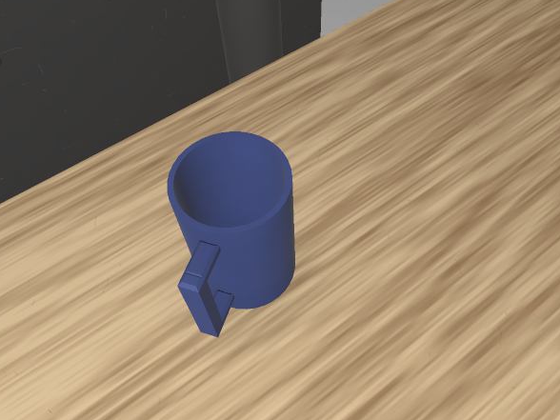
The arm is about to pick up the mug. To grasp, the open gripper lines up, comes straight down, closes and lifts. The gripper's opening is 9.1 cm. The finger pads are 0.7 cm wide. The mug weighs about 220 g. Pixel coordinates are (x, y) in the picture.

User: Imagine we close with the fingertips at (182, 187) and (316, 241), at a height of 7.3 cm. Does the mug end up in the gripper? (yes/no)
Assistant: yes
